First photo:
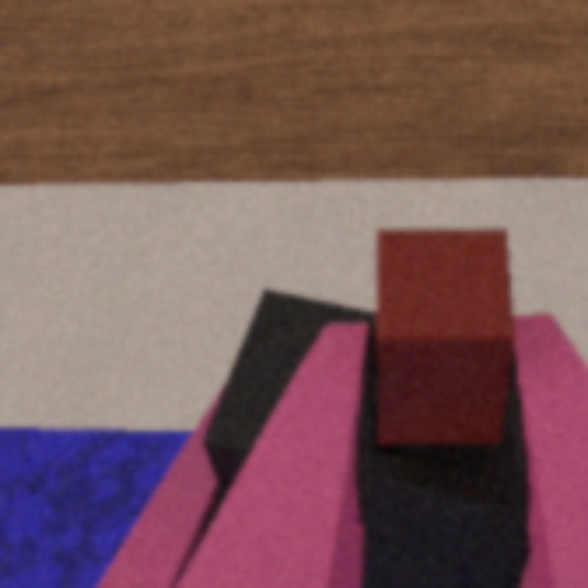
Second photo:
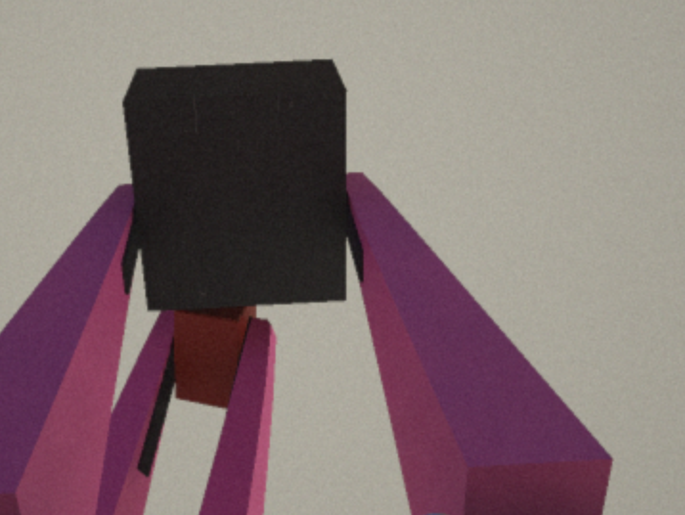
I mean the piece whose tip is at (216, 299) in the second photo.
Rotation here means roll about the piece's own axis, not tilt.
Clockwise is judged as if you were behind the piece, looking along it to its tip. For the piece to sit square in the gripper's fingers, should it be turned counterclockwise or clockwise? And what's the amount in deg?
0°
